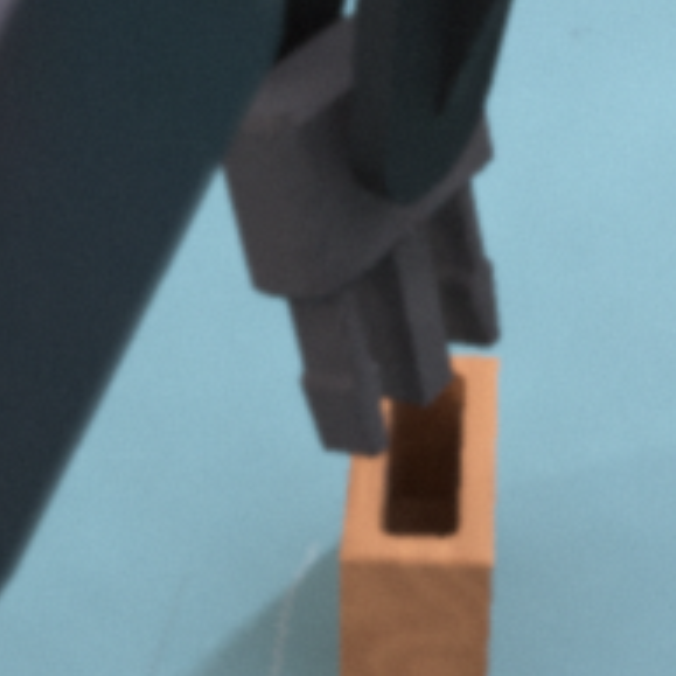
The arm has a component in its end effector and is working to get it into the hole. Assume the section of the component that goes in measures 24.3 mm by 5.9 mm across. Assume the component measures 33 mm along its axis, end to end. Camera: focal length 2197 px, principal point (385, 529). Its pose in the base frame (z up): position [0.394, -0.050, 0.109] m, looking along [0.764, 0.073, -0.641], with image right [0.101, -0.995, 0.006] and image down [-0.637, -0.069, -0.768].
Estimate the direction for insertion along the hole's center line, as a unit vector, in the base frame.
[0.00, 0.00, -1.00]

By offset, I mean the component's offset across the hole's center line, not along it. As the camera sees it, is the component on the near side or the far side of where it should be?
the near side

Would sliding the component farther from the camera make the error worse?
No

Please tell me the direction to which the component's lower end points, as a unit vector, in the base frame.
[-0.10, -0.21, -0.97]

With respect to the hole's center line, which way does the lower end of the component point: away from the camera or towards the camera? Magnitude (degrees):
towards, 7 degrees

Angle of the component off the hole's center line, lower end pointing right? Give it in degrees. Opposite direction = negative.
+12

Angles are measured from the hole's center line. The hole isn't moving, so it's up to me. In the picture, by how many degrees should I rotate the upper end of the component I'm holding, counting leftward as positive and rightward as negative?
-12°

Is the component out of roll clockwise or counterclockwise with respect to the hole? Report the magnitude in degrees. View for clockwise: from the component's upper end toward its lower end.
clockwise, 29 degrees

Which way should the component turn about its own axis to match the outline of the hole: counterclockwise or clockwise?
counterclockwise

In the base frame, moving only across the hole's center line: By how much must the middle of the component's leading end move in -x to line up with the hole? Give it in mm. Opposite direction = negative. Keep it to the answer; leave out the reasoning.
-5

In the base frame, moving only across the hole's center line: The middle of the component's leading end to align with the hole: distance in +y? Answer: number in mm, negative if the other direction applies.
-1

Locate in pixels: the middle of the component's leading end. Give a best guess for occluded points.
(414, 391)

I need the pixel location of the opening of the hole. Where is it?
(423, 450)

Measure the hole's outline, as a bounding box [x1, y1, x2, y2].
[376, 368, 466, 539]

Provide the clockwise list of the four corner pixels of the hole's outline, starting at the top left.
(391, 368), (466, 371), (459, 539), (376, 536)

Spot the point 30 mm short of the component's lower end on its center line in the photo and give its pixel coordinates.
(347, 79)

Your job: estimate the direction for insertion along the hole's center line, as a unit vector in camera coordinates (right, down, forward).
[-0.01, 0.77, 0.64]

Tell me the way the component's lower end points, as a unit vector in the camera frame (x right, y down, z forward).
[0.19, 0.83, 0.53]

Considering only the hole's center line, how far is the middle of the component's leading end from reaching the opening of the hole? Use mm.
11 mm

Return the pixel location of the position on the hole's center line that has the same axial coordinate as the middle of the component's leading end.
(425, 358)

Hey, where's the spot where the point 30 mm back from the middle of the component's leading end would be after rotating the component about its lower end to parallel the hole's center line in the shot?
(419, 92)

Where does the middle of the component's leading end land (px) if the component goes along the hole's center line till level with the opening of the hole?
(412, 483)
